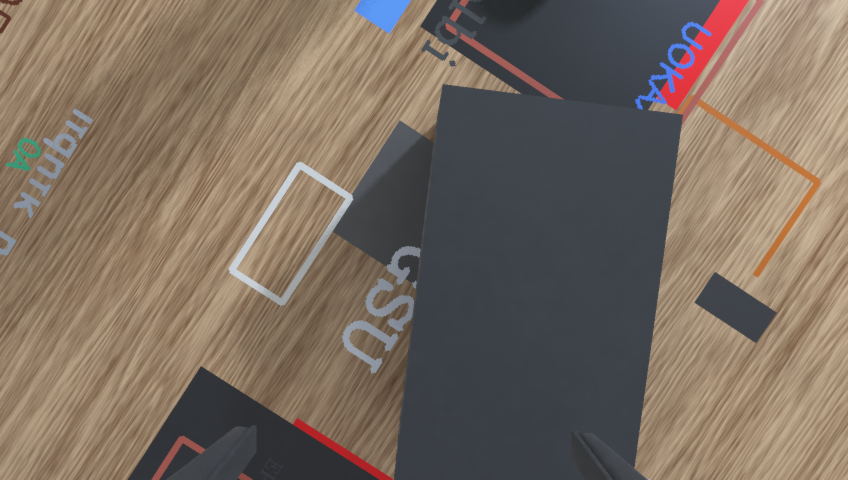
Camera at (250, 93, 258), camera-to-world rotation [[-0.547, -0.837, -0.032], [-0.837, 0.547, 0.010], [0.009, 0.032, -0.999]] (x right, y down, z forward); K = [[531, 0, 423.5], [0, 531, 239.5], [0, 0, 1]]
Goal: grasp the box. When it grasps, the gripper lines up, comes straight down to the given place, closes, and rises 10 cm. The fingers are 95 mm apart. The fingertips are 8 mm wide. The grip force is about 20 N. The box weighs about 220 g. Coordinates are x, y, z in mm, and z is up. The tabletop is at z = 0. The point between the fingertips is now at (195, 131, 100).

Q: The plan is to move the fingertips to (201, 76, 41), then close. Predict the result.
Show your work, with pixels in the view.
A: Open fingertips: (402, 297) and (632, 302)
Their height above the table: 41 mm
Way in: clear.
The fingers overlap it by 30 mm from their tips.
Width at the pads: 85 mm
Once gripped, the pads press on it about 5° from head-on.
Weight: about 220 g
Center of mass: (518, 290), 4 mm horizontally from the middle of where it's gripped
The pads can hold that.
Answer: It's held firmly, and lifts cleanly.

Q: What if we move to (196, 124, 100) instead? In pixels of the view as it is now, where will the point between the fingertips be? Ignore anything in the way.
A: (430, 427)

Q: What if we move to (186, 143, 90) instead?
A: (399, 471)

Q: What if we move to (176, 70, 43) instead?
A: (565, 343)

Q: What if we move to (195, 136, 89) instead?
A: (401, 436)
